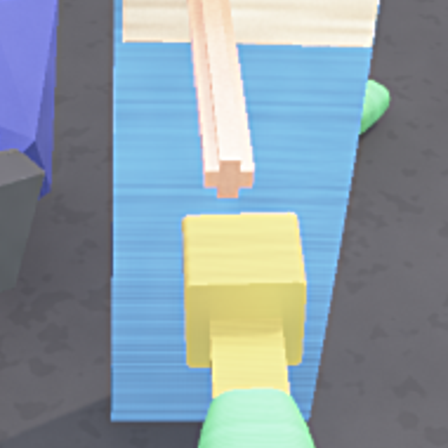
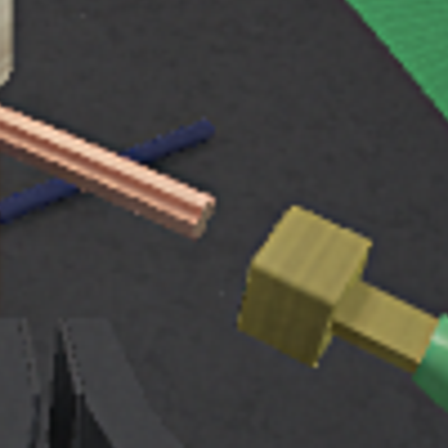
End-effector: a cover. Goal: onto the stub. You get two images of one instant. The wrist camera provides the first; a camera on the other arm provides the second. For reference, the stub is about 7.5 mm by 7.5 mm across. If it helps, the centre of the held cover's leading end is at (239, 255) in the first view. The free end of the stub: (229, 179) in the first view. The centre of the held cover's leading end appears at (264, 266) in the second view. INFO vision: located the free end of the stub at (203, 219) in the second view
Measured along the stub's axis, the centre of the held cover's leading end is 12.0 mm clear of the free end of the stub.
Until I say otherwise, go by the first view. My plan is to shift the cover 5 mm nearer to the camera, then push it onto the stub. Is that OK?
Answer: Not yet. Turn the cover 4 degrees clockwise, as seen from its tail end. Then make that move, and slide it straight on.
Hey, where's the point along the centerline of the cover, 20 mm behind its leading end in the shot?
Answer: (247, 352)
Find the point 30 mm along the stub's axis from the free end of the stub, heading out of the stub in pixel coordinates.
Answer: (244, 317)
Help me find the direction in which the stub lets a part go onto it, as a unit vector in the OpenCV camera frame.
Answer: [0.00, -0.76, 0.65]
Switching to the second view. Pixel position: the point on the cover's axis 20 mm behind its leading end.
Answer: (369, 318)
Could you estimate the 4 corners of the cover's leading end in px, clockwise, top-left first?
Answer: (293, 201), (276, 269), (234, 331), (250, 263)
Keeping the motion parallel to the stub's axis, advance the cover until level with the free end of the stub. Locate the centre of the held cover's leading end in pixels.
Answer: (201, 237)
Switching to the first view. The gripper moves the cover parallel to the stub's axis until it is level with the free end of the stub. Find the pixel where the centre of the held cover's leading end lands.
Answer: (233, 203)
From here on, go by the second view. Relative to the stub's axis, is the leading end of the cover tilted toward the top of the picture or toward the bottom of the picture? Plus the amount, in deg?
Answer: 1 degree up
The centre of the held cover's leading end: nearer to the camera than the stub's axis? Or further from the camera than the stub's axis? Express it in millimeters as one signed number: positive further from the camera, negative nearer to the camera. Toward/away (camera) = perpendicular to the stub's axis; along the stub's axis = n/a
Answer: 4
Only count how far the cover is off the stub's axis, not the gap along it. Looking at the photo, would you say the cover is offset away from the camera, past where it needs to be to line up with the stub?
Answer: Yes
